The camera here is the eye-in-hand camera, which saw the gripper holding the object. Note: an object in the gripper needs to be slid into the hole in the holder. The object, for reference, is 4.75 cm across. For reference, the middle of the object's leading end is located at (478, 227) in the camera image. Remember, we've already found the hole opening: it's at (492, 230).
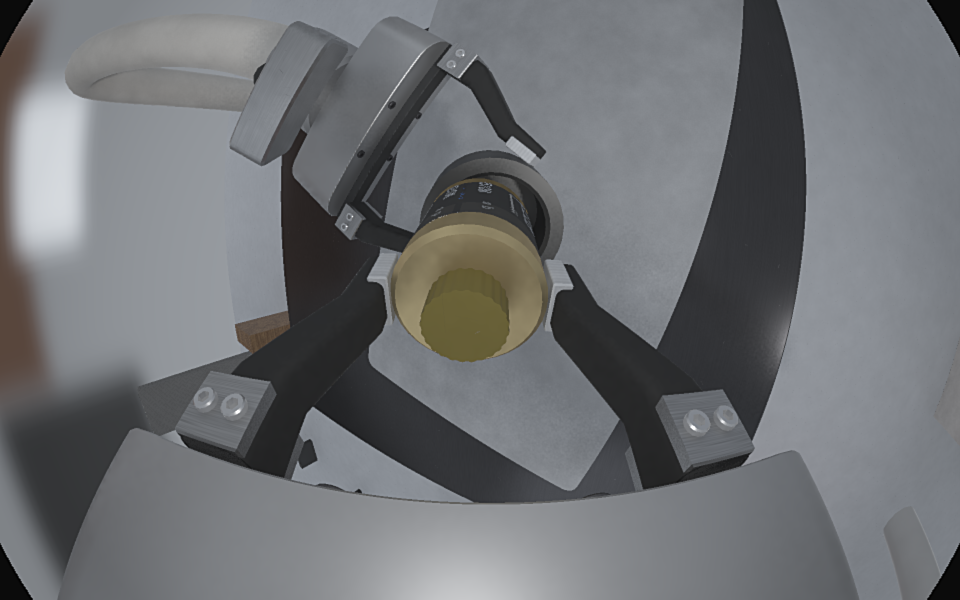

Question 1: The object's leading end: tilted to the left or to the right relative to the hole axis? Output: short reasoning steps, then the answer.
Leading end at (478, 227)
50 mm back along its center line: (471, 277)
If it were straight, that would be at (478, 277)
The difference has a component of 7.4 px to the left
At about 3.01 px/mm, that's 7.4 / 3.01 = 2.5 mm
Its rear end leans asin(2.5 / 50) = 3° that way, so its leading end points to the right
Final answer: right

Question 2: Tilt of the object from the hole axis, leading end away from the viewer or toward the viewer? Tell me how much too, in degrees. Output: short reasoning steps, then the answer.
Leading end at (478, 227)
50 mm back along its center line: (471, 277)
If it were straight, that would be at (478, 277)
The difference has a component of 0.4 px toward the viewer
At about 2.65 px/mm, that's 0.4 / 2.65 = 0.2 mm
Its rear end leans asin(0.2 / 50) = 0° that way
Final answer: 0 degrees

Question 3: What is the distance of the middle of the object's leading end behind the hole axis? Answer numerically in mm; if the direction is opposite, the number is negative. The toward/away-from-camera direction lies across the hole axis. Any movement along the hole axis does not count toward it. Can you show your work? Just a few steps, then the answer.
Leading end at (478, 227), hole at (492, 230)
Gap along the axis ≈ 4.0 mm
Pushed straight in, it lands at (478, 224)
Its miss has a component of 6.5 px toward the viewer
Scale that way ≈ 1.95 px/mm
Offset = 6.5 / 1.95 = 3.3 mm
Final answer: -3.3

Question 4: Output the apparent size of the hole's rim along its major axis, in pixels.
109 px

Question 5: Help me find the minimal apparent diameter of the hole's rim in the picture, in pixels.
101 px

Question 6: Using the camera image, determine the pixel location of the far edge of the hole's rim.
(494, 278)

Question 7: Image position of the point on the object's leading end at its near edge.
(475, 181)

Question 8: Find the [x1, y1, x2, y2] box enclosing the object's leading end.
[432, 181, 524, 268]

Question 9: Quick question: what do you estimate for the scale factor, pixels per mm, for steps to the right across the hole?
2.1

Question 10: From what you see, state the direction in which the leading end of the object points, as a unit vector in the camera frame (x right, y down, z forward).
[0.04, -0.53, 0.85]
